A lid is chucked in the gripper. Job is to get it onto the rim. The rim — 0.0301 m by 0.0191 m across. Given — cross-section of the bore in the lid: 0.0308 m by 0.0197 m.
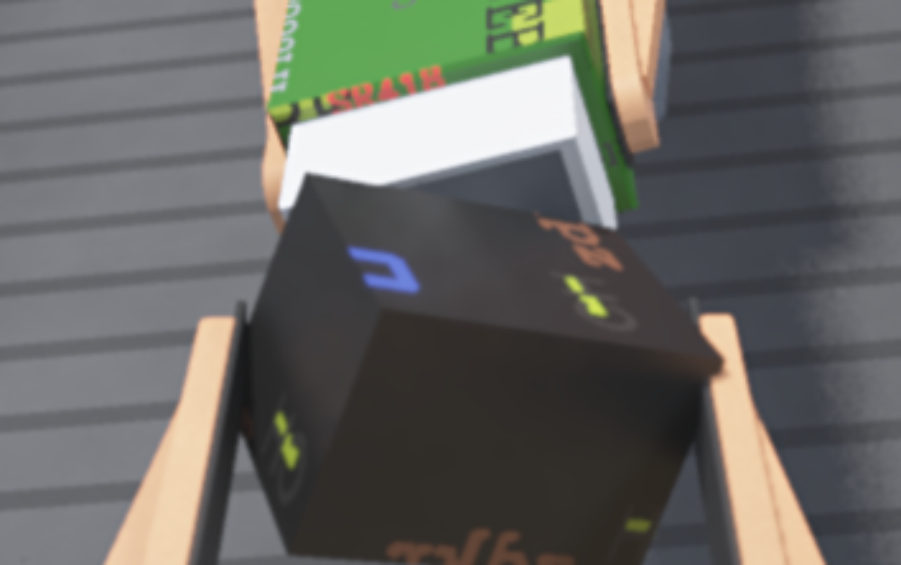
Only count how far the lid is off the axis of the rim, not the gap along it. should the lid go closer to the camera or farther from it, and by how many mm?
closer to the camera, 1 mm
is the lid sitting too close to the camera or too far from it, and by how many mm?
too far from the camera, 1 mm
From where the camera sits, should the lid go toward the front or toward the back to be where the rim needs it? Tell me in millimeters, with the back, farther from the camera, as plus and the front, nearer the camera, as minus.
-1 mm
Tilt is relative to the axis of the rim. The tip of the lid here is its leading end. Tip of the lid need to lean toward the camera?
Yes
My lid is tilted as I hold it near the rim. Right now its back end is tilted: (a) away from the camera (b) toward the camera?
b
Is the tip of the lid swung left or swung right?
It's swung left.
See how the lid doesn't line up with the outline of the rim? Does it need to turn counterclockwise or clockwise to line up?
counterclockwise
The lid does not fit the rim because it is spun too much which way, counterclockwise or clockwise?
clockwise
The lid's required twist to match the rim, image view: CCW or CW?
CCW
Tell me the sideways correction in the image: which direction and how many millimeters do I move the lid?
Right, 3 mm
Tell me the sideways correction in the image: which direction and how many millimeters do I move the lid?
Right, 3 mm
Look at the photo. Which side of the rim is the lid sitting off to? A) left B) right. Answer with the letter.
A
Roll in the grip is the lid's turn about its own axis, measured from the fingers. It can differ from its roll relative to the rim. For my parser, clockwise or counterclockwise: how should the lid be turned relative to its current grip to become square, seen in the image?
counterclockwise
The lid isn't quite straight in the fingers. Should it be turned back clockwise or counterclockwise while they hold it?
It should be turned back counterclockwise, 21 degrees.
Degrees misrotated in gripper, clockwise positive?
+21°
